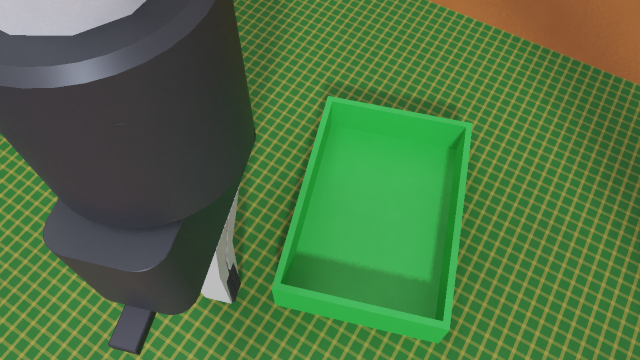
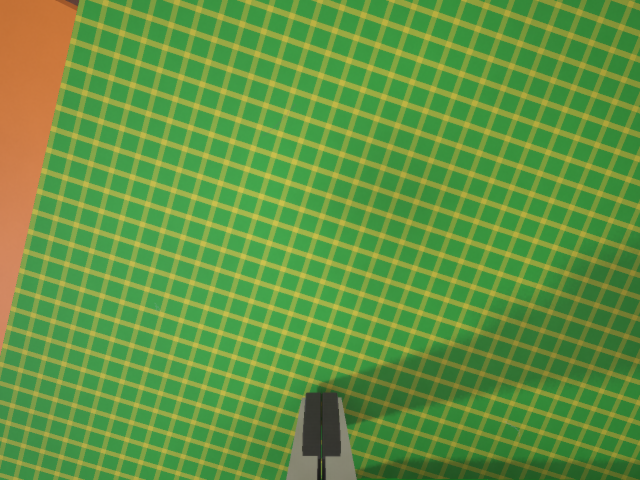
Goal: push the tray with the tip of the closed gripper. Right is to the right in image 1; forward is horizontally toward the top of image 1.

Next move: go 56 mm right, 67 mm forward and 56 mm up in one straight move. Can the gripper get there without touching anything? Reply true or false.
true
